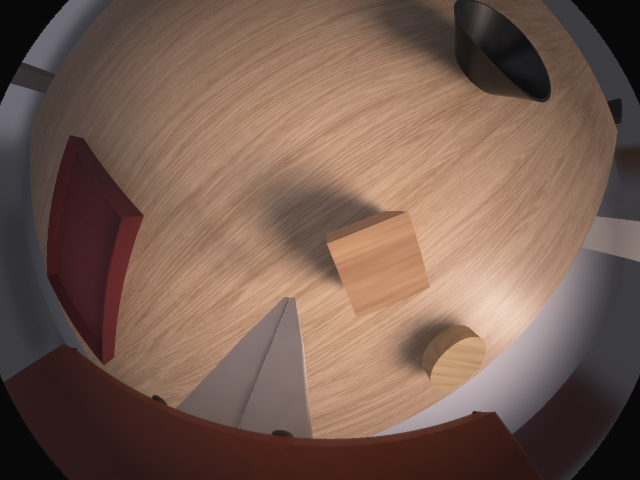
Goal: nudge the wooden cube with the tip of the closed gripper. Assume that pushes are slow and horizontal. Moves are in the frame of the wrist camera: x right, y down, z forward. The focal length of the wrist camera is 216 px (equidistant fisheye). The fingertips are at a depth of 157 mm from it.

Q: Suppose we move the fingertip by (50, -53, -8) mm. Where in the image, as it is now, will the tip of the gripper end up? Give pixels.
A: (359, 229)

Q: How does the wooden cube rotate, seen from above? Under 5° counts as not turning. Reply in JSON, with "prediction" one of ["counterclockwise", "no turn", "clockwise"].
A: {"prediction": "clockwise"}

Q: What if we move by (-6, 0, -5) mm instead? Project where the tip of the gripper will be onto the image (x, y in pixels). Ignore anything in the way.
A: (281, 302)

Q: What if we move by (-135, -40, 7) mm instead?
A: (154, 245)

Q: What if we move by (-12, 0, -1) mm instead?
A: (274, 300)
